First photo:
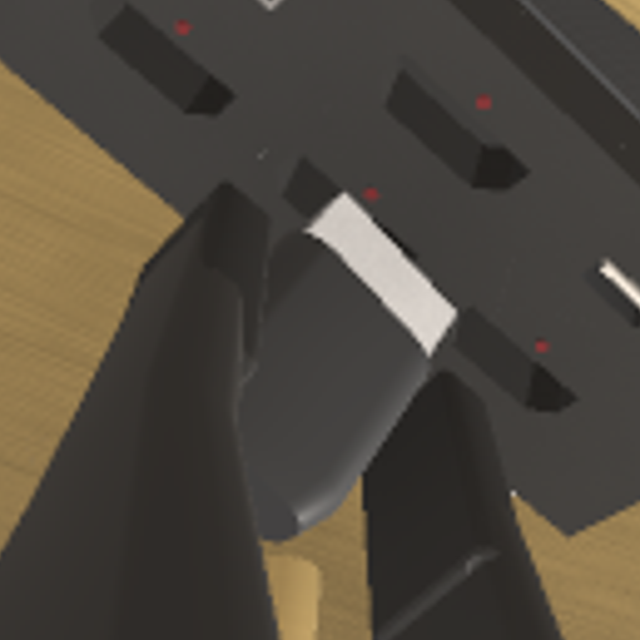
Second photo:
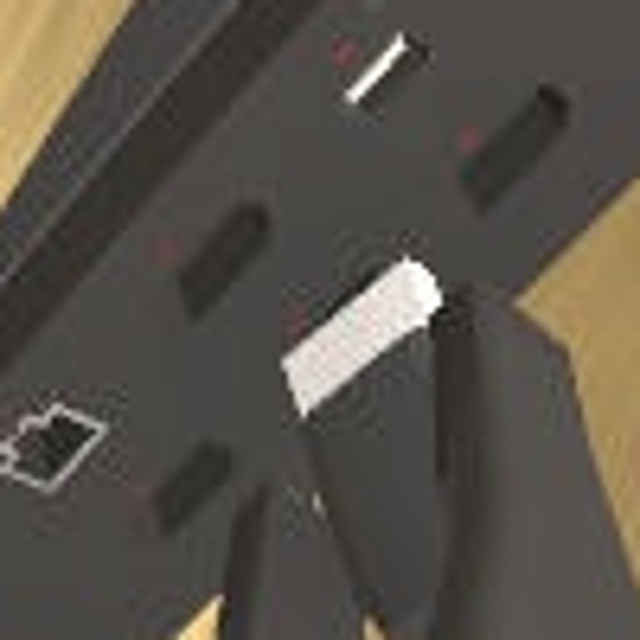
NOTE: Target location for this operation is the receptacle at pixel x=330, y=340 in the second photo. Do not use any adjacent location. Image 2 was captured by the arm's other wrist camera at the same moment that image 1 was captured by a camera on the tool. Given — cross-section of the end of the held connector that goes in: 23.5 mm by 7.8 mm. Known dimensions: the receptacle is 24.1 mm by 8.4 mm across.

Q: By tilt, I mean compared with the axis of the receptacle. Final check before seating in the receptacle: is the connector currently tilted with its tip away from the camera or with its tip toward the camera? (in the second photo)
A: It is tilted with its tip 12.9° toward the camera.

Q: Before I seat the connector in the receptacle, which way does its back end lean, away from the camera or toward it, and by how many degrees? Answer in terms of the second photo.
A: Away from the camera, by 12.9 degrees.

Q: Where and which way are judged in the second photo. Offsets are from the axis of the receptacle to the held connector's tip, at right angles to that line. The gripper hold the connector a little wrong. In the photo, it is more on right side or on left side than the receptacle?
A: Right side

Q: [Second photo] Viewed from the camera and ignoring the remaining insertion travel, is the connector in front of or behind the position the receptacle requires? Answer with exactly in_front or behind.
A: in_front

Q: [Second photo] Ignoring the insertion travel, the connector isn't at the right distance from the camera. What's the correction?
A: Move it farther from the camera.

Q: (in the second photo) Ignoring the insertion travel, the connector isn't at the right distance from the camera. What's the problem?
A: It's too close to the camera.
